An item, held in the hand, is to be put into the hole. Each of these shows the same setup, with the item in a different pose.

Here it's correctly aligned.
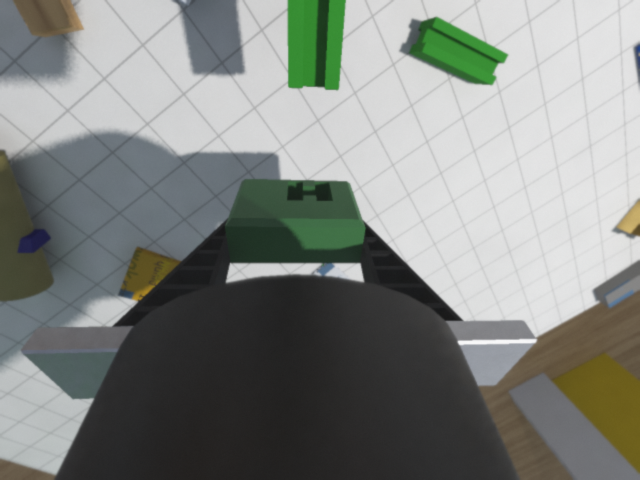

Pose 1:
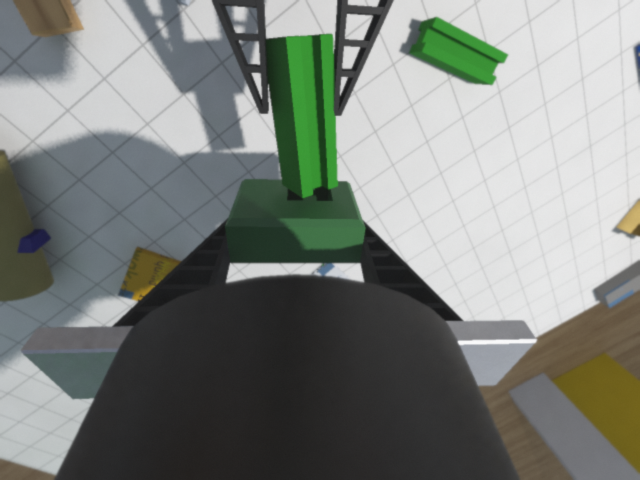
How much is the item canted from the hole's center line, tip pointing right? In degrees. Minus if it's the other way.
6
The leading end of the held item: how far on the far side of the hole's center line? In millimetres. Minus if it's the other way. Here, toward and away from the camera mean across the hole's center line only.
-2.2
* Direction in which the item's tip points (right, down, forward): [0.06, 0.83, 0.55]
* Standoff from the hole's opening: 2.9 mm

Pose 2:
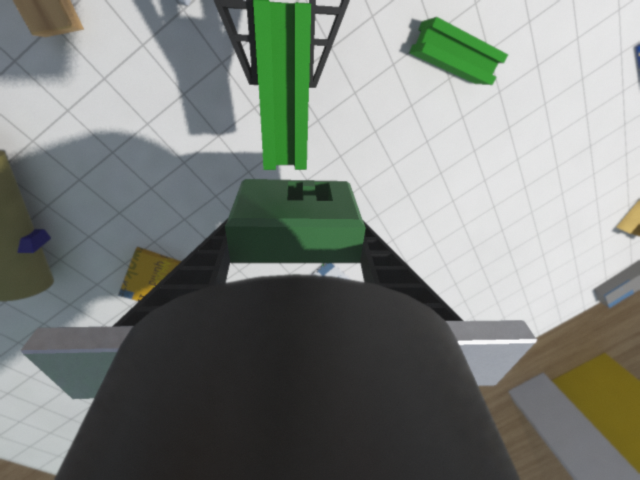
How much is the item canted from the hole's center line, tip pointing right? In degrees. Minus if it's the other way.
0
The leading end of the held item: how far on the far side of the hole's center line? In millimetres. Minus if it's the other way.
2.1
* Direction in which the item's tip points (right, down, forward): [-0.05, 0.82, 0.57]
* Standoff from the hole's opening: 9.9 mm

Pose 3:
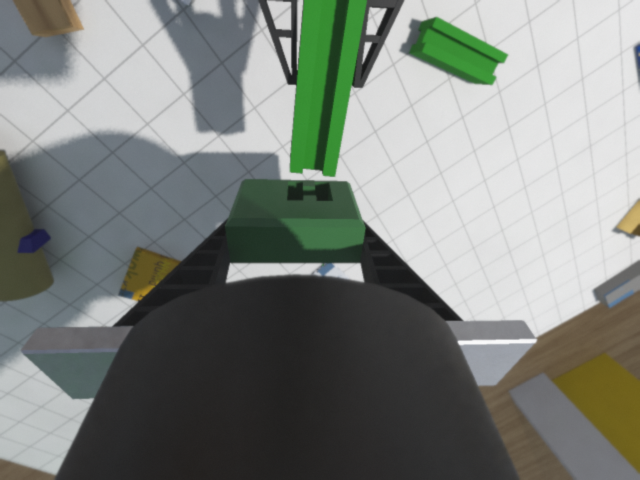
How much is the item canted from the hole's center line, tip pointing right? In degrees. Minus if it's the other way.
-5
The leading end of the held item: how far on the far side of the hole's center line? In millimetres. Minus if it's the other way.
-5.8
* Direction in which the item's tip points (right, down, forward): [-0.14, 0.81, 0.56]
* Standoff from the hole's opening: 11.7 mm
